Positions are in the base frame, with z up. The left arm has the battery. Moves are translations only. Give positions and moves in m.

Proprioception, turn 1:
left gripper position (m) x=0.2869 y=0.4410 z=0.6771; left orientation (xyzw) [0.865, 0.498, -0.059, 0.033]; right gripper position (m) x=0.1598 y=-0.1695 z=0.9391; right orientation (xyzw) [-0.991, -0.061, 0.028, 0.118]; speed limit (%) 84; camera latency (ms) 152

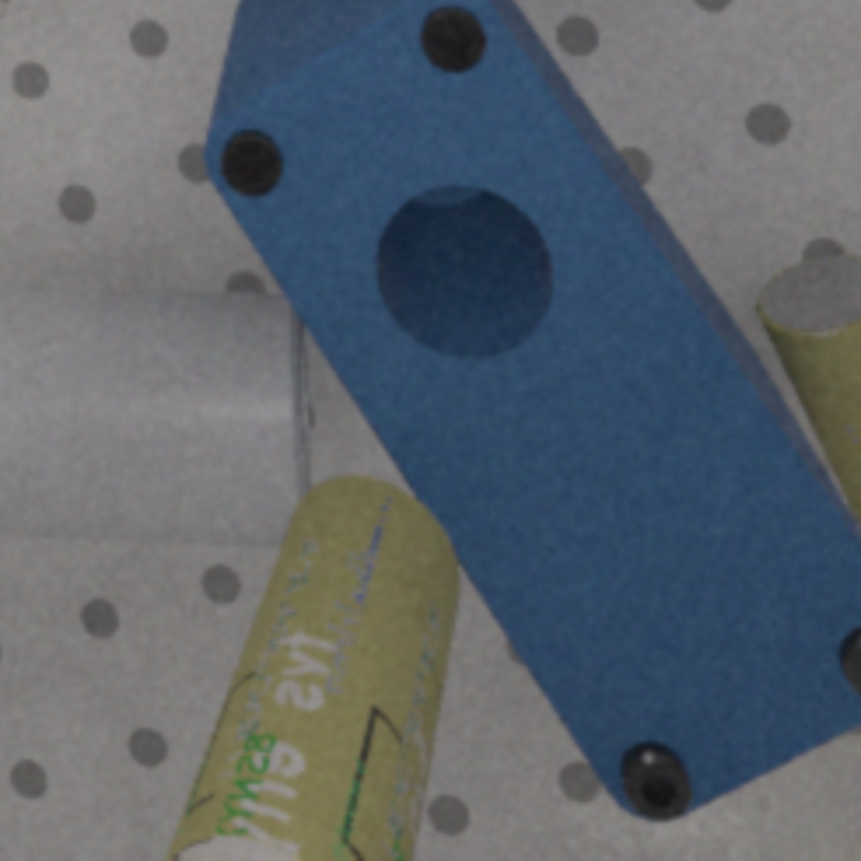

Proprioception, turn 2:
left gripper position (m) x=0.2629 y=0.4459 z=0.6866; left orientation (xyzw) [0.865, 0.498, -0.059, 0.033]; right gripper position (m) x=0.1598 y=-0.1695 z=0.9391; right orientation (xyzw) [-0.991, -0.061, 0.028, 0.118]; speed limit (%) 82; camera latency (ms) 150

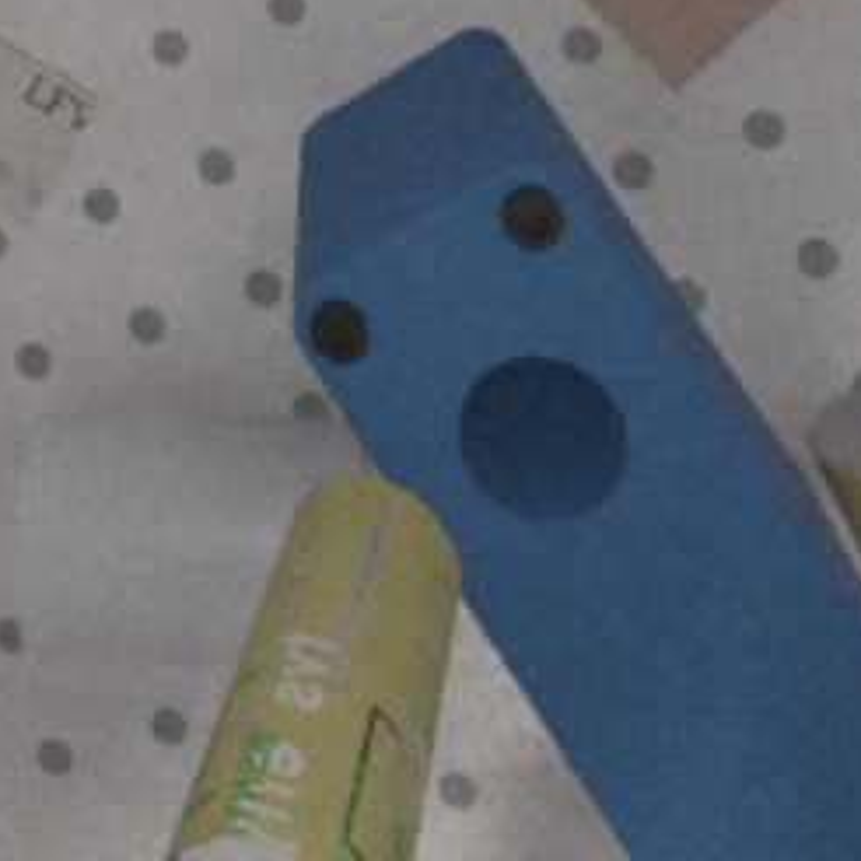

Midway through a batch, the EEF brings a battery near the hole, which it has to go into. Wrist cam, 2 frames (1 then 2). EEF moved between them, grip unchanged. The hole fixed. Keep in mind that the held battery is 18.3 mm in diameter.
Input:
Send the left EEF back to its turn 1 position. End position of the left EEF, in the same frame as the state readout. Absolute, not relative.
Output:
x=0.2869 y=0.4410 z=0.6771

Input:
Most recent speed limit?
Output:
82%

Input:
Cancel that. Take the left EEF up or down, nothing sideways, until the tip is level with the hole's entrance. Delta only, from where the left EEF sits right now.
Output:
x=0.0000 y=0.0000 z=-0.0126
